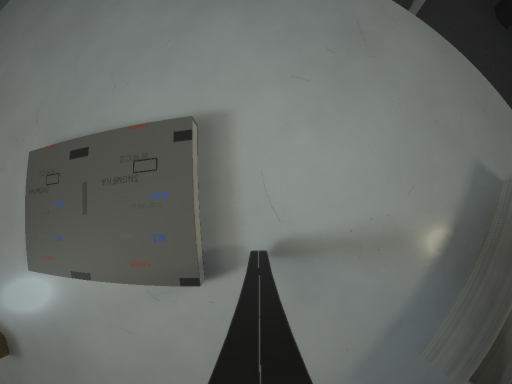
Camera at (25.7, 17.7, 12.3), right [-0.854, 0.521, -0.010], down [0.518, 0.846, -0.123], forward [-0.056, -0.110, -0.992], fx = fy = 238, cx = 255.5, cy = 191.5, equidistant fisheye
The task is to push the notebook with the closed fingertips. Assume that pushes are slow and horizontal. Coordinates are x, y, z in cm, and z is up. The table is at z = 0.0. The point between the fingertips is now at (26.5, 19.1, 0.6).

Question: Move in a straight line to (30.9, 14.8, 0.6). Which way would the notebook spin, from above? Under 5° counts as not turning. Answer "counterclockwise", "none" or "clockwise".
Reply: none
